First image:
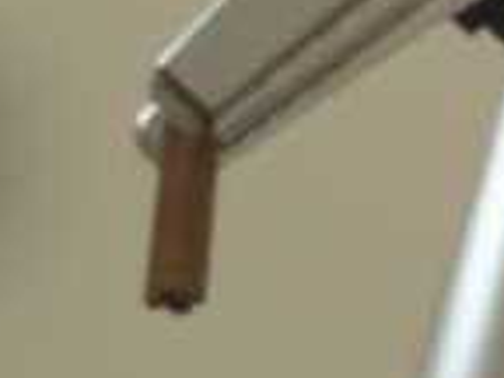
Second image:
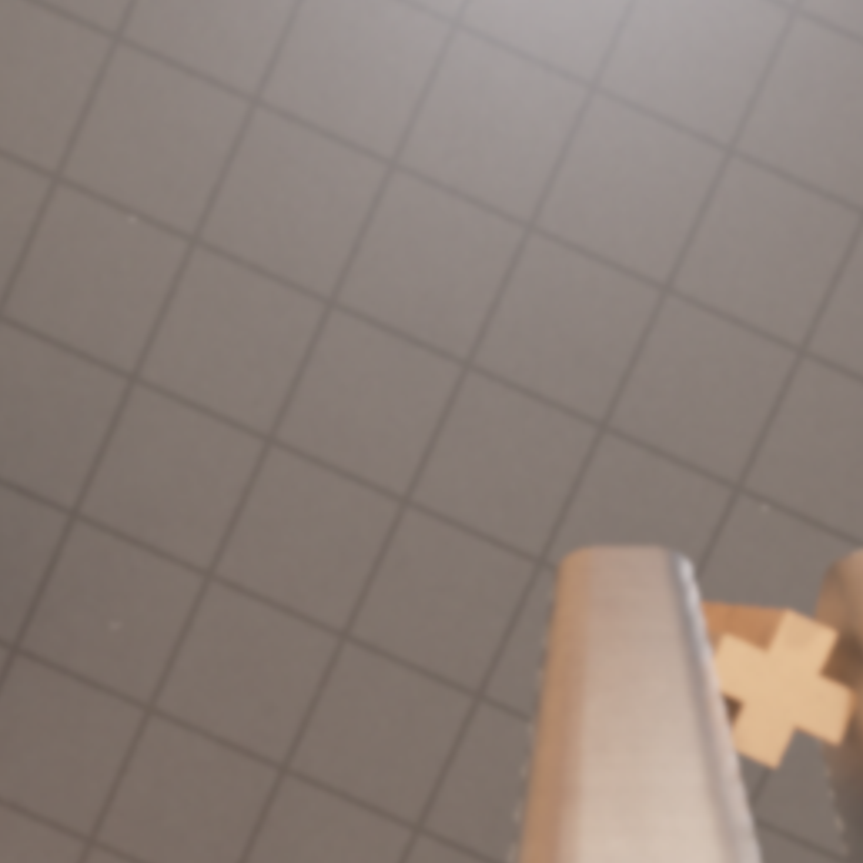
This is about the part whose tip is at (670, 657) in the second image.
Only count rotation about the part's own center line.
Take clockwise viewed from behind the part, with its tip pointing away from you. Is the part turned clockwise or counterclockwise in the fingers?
Clockwise

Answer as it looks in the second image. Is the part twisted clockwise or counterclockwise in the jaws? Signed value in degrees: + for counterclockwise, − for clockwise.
-24
